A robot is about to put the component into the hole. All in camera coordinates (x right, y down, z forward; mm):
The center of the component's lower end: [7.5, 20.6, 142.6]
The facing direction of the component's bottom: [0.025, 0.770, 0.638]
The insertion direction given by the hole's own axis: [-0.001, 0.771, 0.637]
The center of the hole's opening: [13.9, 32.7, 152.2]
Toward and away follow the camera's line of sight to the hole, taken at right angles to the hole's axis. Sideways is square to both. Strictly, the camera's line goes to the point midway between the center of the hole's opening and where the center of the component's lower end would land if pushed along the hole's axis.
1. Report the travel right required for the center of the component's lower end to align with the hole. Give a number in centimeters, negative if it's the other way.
+0.64
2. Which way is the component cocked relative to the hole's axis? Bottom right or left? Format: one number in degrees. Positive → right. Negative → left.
+1
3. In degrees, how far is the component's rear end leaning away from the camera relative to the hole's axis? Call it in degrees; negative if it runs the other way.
0
